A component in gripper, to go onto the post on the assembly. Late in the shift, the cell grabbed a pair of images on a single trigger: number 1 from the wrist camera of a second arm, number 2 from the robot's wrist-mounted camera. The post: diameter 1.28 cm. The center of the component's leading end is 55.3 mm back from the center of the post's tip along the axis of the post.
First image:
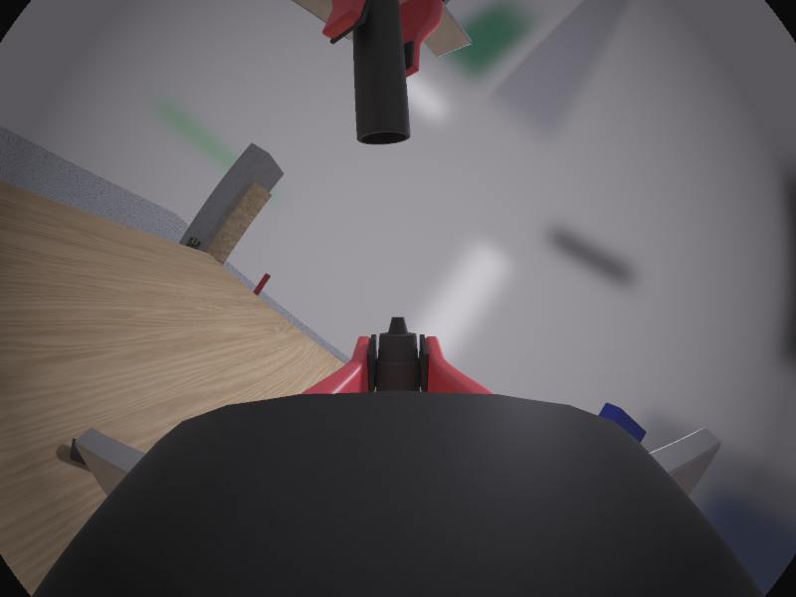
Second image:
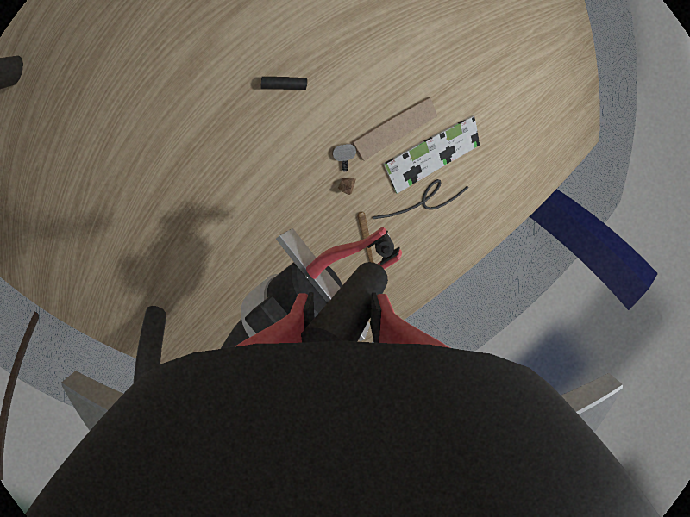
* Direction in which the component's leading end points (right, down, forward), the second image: [0.36, -0.34, 0.87]
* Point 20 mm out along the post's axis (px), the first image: [397, 253]
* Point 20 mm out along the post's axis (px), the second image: [388, 257]
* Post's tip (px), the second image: [386, 250]
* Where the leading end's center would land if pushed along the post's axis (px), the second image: [370, 254]
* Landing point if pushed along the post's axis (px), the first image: [382, 318]
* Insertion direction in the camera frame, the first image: [0.00, 1.00, -0.02]
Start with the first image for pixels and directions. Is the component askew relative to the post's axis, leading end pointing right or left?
Right
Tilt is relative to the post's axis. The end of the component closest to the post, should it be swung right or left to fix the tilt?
It should be swung left.
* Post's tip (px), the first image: [398, 317]
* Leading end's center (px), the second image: [371, 277]
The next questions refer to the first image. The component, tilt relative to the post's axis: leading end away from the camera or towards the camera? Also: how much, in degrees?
17° away
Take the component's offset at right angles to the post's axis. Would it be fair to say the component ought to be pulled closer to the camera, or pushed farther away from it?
pushed
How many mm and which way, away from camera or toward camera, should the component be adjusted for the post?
9.9 mm away from the camera.
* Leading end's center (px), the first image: [383, 138]
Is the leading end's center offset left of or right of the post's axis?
Left
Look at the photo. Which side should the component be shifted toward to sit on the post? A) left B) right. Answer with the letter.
B
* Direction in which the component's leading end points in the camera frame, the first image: [0.06, 0.96, 0.28]
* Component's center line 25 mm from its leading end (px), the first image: [379, 70]
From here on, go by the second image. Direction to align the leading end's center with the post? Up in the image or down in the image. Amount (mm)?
2.6 mm up
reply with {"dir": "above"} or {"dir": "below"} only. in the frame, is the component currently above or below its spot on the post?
{"dir": "below"}
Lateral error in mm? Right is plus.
-10.6 mm
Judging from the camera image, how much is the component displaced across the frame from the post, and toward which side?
10.6 mm toward the left
